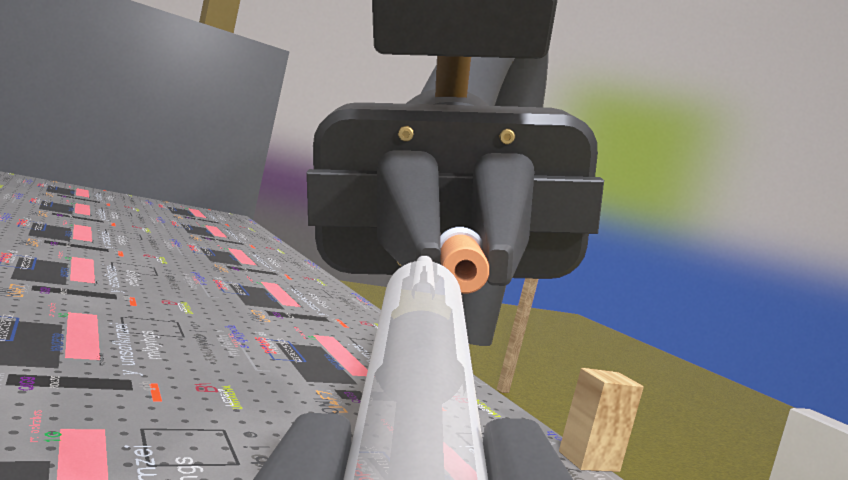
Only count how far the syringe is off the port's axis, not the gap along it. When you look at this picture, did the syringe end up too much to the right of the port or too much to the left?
left
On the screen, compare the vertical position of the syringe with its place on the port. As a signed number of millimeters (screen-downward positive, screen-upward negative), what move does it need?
+1.8 mm
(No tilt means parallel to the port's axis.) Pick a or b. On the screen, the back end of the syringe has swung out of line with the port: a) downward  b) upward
a
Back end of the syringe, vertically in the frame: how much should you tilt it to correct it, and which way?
5°, up
